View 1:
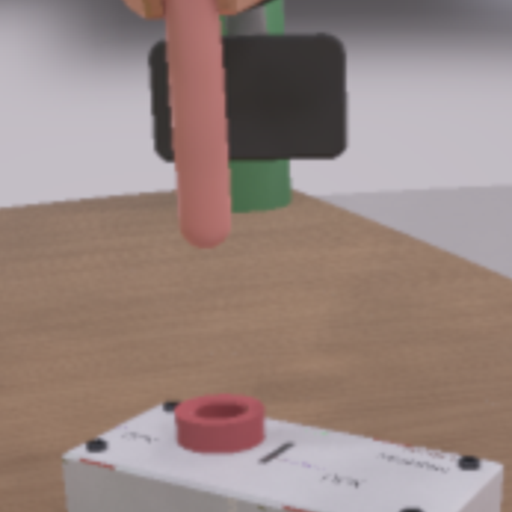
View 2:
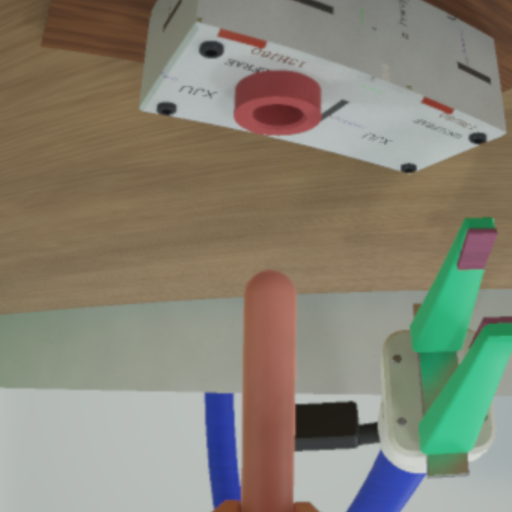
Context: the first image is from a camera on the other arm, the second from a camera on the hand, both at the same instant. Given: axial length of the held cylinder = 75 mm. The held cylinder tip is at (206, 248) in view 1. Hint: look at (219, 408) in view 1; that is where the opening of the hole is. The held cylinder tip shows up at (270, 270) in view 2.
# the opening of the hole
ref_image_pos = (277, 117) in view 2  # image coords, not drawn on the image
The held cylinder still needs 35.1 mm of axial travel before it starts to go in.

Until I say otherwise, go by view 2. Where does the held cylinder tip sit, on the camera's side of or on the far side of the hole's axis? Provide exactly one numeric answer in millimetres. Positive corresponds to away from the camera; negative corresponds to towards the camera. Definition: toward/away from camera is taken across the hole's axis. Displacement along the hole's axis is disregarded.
0.1
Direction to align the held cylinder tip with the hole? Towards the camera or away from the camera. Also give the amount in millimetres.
0.1 mm towards
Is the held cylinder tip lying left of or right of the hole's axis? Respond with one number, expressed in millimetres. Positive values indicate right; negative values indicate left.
-0.9
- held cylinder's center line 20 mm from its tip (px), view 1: (200, 151)
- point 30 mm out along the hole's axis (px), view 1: (212, 271)
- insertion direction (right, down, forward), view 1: [0.07, 0.92, 0.39]
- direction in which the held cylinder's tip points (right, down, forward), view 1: [0.07, 0.92, 0.38]
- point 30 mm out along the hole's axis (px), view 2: (275, 246)
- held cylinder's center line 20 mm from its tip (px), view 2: (269, 368)
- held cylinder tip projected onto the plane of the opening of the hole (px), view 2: (273, 117)
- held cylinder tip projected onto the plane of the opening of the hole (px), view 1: (215, 408)
